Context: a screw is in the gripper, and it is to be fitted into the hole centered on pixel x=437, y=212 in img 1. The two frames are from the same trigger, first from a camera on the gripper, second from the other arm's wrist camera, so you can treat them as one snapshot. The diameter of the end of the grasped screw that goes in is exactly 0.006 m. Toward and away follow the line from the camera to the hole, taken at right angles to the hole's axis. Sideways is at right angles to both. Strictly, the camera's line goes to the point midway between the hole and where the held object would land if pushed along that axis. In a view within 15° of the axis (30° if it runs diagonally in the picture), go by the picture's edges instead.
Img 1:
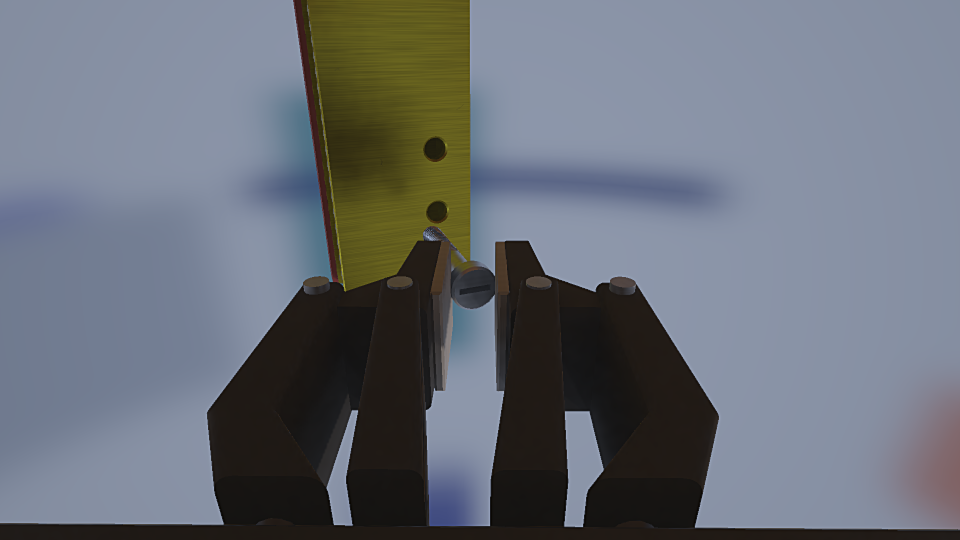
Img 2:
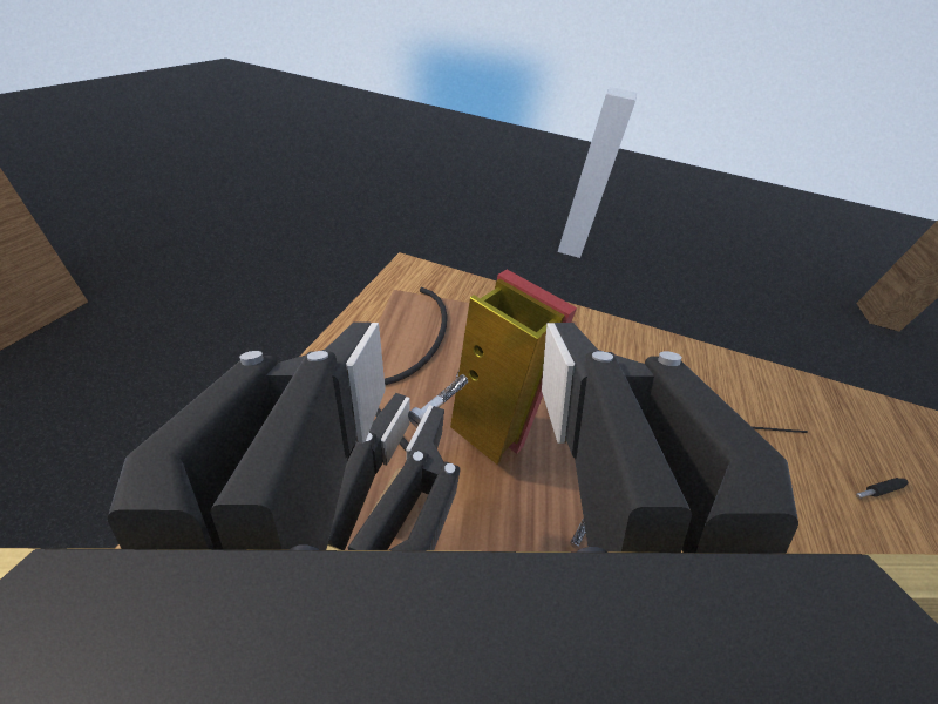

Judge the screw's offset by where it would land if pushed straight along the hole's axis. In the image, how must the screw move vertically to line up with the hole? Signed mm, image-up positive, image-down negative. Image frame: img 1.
-1.2 mm
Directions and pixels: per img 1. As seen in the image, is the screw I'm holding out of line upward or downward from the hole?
upward
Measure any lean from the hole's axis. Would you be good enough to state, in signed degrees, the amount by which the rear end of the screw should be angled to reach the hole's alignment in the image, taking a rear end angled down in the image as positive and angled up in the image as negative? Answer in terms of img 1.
+2°
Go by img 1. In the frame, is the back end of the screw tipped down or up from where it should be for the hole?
up
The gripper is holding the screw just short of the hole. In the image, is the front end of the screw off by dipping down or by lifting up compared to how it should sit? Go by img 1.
down
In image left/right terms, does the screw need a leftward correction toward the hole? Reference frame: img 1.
No
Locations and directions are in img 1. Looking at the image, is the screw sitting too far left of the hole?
Yes
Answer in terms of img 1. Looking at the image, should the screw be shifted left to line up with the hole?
No
